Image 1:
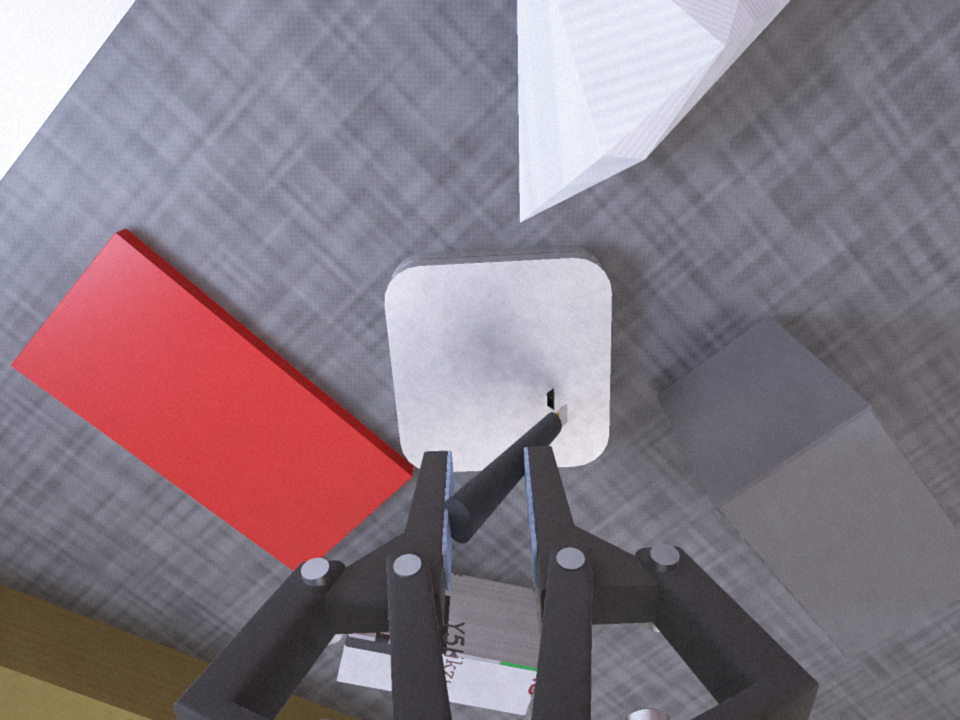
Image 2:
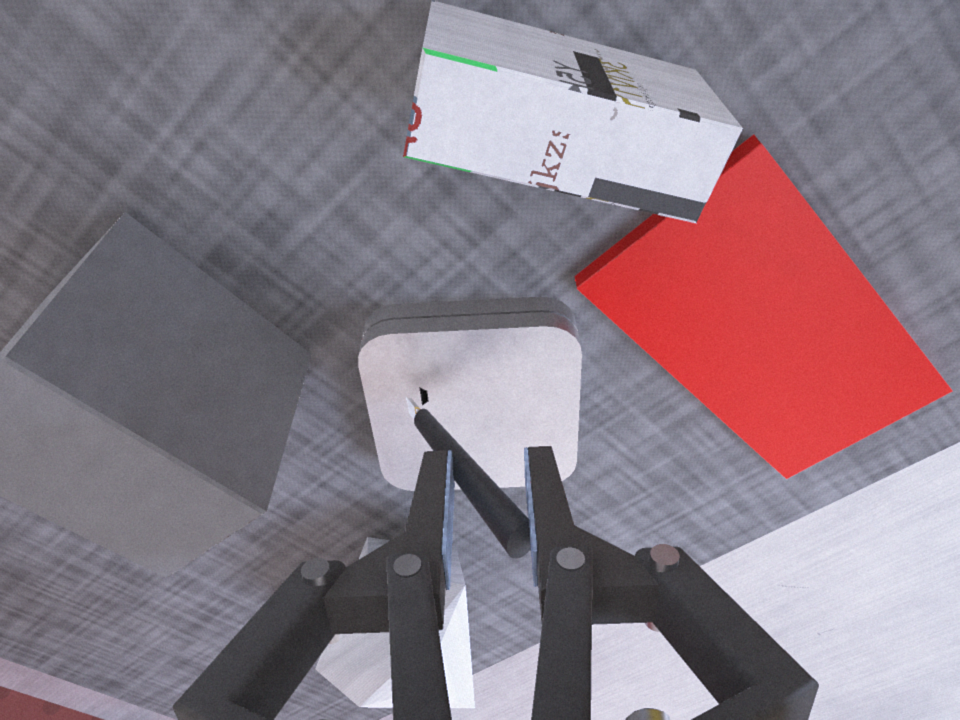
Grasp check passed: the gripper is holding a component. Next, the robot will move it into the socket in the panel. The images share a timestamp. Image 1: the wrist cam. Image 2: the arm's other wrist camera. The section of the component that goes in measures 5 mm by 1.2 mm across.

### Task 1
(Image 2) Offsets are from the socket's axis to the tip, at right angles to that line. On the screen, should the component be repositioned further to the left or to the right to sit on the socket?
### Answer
It should be repositioned further to the right.
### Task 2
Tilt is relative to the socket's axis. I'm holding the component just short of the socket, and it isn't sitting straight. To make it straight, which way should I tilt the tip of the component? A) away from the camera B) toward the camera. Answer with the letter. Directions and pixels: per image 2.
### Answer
B
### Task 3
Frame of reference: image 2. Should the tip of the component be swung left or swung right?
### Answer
It should be swung right.
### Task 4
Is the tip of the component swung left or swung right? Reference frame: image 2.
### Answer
It's swung left.
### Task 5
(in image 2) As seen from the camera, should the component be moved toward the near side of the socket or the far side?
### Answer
far
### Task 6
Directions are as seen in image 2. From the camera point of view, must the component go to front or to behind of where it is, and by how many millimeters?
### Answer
To behind, 0.9 mm
